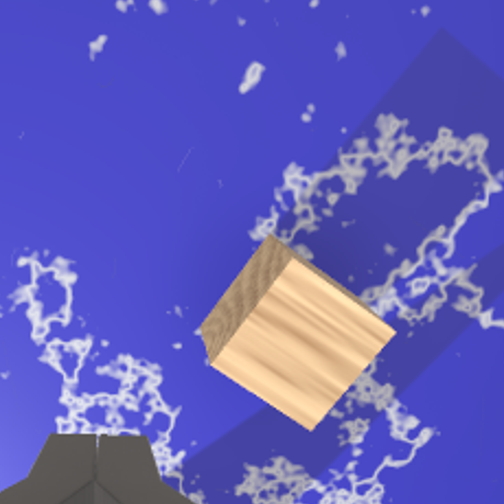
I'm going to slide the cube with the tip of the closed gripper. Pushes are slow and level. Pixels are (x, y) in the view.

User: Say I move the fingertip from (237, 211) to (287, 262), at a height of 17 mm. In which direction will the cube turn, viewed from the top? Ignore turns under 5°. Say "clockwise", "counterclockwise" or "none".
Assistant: clockwise
